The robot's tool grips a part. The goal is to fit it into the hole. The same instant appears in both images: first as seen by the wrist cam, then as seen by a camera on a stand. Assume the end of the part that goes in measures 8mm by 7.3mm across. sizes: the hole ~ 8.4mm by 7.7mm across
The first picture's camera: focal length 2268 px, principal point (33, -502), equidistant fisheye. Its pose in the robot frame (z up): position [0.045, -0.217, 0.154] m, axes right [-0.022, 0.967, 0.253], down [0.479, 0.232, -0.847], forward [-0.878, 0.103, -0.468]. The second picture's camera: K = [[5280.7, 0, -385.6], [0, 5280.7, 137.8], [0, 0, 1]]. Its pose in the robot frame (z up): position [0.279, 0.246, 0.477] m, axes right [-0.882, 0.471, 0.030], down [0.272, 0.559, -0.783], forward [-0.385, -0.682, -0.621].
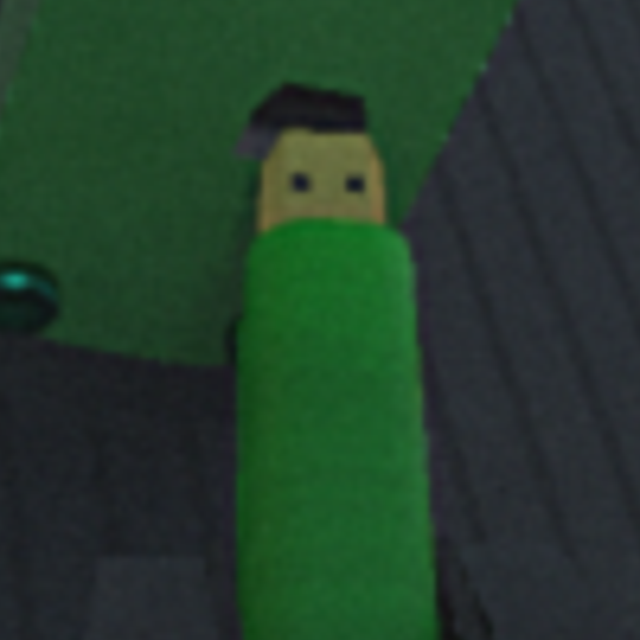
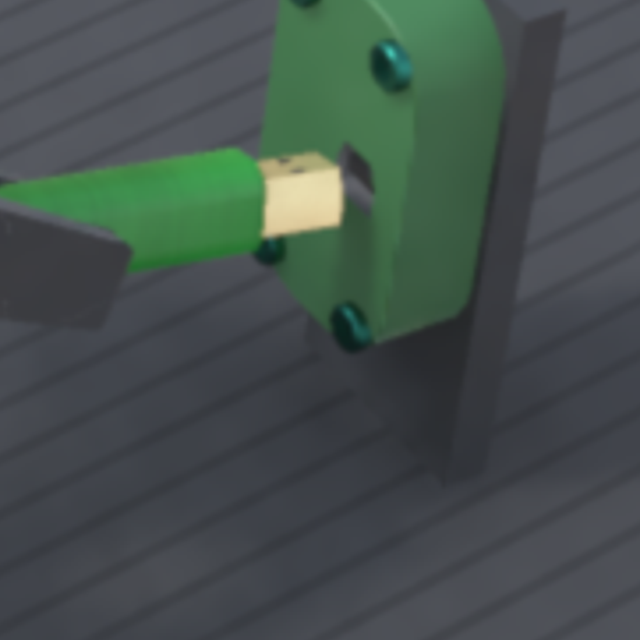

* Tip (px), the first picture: (321, 173)
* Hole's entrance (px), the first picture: (307, 127)
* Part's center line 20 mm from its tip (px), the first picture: (327, 374)
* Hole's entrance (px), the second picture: (355, 176)
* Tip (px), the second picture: (326, 186)
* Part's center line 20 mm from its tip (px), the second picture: (191, 208)
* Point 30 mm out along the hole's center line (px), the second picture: (160, 241)
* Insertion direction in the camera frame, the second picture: [0.88, -0.27, 0.39]
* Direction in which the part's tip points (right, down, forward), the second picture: [0.91, -0.14, 0.38]
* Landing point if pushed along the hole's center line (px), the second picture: (357, 175)
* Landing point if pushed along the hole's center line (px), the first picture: (316, 123)
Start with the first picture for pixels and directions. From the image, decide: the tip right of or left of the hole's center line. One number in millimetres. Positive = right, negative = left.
0.7
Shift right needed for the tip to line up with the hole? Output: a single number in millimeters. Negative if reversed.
-0.7
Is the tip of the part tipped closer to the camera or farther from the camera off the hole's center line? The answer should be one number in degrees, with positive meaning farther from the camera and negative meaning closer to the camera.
7
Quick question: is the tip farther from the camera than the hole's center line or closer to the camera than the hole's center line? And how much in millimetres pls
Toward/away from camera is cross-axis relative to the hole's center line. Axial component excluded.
0.2 mm closer
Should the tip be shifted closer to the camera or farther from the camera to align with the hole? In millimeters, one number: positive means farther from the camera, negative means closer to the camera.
0.2
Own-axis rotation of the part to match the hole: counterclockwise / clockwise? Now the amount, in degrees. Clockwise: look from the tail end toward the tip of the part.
15° clockwise
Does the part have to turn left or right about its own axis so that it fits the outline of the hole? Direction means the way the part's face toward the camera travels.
Right
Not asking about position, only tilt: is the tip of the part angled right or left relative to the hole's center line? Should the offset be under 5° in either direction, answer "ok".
ok
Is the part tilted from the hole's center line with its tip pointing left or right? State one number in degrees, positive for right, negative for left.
3
